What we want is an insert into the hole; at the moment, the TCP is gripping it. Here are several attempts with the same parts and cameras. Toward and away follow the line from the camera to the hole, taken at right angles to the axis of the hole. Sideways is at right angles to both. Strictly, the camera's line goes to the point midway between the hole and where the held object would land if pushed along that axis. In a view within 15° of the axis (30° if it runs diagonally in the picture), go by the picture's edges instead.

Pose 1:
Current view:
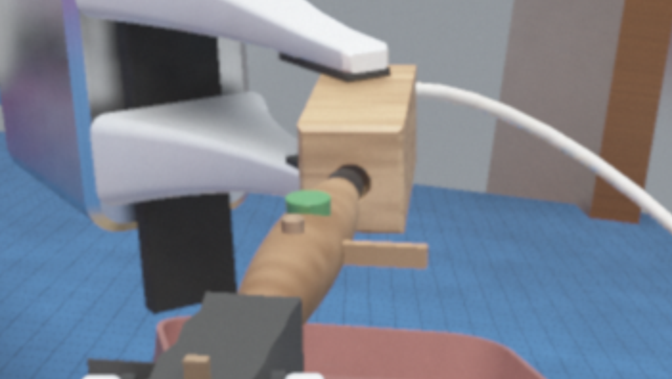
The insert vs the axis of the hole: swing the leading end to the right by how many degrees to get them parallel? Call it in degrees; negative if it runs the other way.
-5

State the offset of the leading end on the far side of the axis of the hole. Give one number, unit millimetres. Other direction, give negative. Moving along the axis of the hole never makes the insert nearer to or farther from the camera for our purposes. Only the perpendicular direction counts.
-1.7

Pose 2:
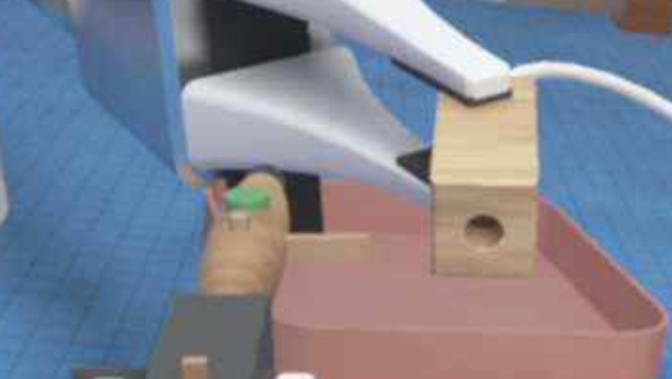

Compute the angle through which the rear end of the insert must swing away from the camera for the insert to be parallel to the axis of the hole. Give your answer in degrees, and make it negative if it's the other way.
10

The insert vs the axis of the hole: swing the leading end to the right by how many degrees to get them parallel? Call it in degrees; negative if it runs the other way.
2

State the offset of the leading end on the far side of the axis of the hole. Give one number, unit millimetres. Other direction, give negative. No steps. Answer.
-3.9

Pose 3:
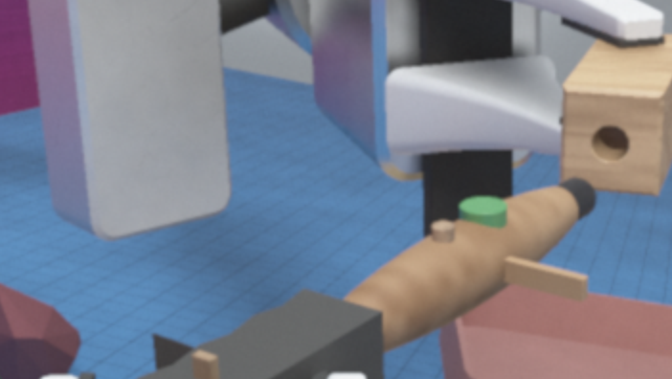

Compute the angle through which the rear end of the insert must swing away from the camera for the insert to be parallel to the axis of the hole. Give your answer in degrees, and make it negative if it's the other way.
-9

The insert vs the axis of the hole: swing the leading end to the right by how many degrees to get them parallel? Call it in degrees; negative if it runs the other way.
-16

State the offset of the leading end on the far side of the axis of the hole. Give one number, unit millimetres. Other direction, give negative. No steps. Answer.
-2.5

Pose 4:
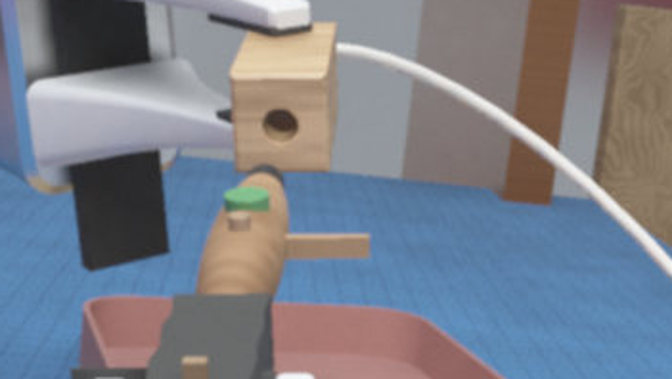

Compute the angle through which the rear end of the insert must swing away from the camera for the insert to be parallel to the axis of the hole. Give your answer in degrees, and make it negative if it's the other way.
0

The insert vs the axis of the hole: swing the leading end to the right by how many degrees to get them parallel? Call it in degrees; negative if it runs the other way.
0

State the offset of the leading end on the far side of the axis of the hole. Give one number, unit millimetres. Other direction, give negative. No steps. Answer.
0.0

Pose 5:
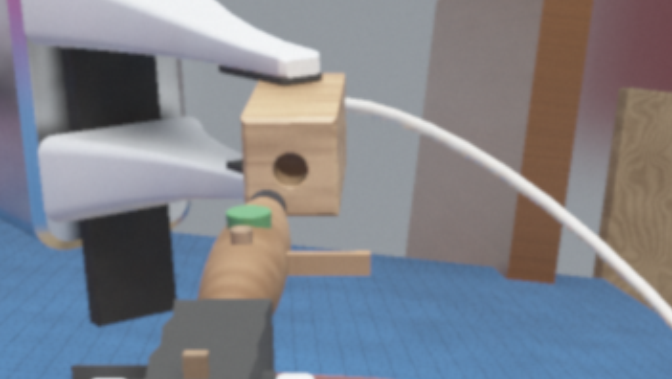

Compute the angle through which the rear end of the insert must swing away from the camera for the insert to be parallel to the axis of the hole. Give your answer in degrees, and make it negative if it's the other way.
0

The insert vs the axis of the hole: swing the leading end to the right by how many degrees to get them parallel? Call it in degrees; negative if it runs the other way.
0

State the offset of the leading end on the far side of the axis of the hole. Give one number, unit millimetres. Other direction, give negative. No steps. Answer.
-1.2

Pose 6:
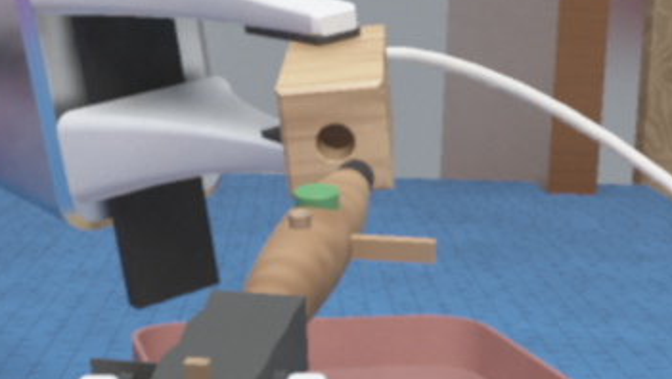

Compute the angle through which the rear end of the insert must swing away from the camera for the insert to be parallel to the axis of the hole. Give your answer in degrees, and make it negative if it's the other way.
-2

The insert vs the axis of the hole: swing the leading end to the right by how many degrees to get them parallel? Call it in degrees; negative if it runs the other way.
-10

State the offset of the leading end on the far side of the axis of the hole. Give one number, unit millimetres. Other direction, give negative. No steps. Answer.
2.0

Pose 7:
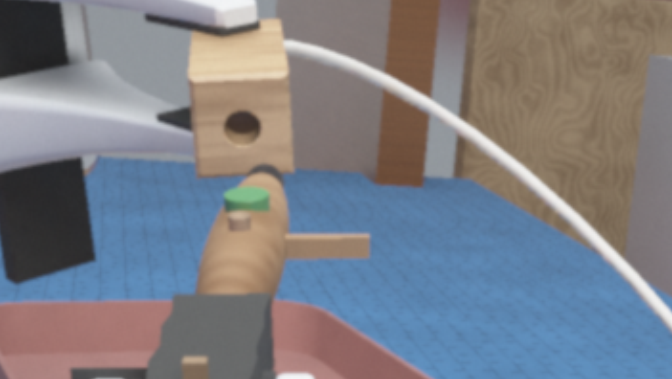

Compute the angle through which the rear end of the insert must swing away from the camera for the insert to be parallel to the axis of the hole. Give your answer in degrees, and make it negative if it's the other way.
1

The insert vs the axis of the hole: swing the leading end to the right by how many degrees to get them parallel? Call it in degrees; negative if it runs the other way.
-6

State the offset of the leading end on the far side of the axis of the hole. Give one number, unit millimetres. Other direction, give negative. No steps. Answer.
1.1

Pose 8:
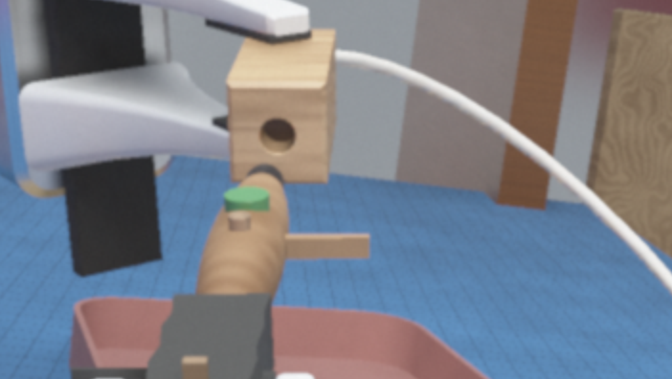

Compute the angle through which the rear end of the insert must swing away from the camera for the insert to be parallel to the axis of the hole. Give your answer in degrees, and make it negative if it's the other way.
0

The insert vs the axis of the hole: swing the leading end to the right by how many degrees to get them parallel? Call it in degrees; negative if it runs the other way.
0

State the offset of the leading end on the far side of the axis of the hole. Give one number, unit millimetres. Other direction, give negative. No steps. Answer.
0.0
